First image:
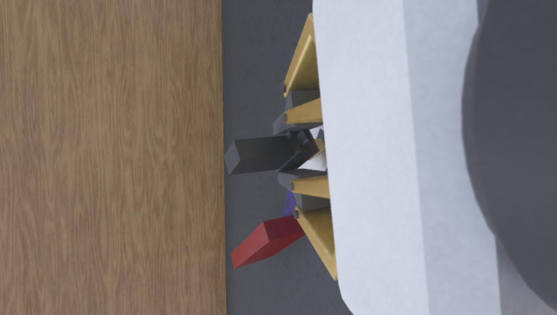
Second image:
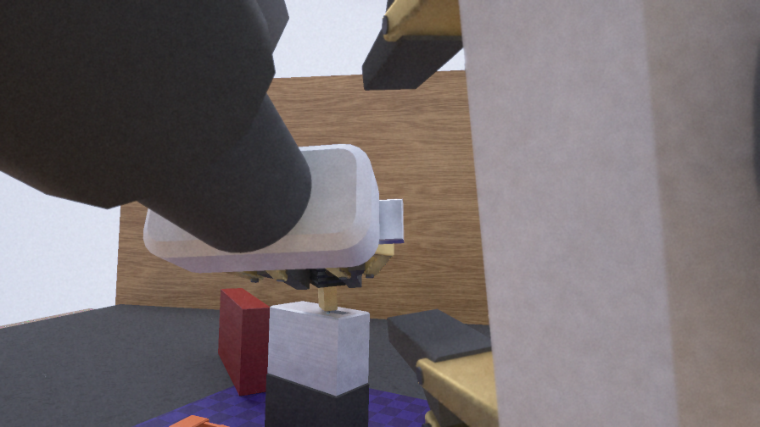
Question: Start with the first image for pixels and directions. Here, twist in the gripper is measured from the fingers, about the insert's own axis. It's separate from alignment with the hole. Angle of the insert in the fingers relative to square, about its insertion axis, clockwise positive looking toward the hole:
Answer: -26.3°
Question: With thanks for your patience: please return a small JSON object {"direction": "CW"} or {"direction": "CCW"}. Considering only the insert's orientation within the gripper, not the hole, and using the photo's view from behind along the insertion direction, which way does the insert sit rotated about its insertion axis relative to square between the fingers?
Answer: {"direction": "CCW"}
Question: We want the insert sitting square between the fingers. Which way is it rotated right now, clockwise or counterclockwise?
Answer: Right now it's rotated counterclockwise, by 26.3°.
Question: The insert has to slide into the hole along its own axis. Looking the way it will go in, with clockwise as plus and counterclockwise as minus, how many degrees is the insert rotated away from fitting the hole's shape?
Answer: +33.0°
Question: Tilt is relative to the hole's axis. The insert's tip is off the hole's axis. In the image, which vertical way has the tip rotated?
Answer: Up
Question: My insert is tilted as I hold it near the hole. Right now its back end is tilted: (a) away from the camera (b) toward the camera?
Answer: b
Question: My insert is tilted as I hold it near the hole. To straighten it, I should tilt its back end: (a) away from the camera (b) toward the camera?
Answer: a
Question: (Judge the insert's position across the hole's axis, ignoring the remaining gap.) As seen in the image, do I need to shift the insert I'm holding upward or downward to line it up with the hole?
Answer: upward
